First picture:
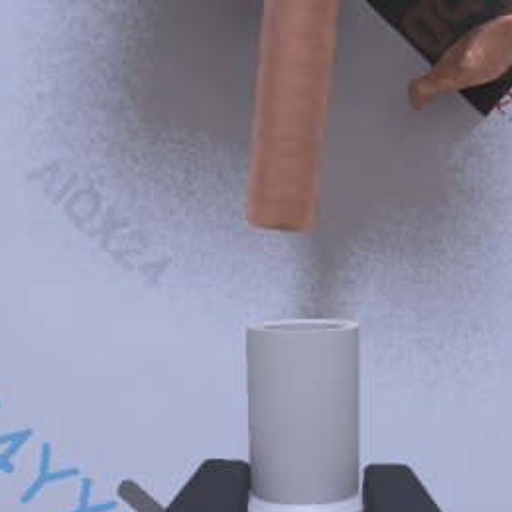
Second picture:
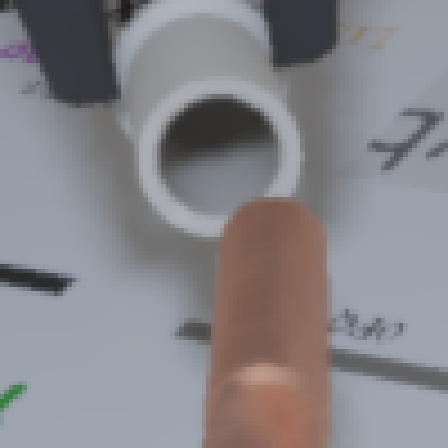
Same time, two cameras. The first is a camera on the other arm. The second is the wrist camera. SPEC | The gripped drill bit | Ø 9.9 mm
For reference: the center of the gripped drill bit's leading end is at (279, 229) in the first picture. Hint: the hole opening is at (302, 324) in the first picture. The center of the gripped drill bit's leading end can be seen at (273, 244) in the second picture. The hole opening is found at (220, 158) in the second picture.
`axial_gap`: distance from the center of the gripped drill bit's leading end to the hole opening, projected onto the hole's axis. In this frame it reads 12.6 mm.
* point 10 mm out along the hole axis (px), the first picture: (301, 250)
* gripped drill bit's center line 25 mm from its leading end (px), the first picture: (298, 35)
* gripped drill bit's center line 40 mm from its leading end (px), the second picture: (266, 431)
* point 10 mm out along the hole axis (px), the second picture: (229, 193)
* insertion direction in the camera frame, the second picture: [-0.10, -0.50, 0.86]
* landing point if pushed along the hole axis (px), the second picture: (259, 199)
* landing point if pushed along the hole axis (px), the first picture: (281, 321)
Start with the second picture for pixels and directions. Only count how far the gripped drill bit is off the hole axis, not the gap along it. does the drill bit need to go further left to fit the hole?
yes
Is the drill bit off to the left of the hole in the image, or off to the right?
It's off to the right.
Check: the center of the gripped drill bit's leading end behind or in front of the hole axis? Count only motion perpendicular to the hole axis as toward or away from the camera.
behind
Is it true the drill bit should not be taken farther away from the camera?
Yes
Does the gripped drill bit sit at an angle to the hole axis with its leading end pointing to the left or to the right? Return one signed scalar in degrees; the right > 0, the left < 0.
7
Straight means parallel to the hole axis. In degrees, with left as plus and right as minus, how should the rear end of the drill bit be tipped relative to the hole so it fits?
-7°
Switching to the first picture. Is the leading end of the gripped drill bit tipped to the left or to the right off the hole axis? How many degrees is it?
left, 7 degrees
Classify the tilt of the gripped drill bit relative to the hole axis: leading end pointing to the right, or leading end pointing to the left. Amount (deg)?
left, 7 degrees
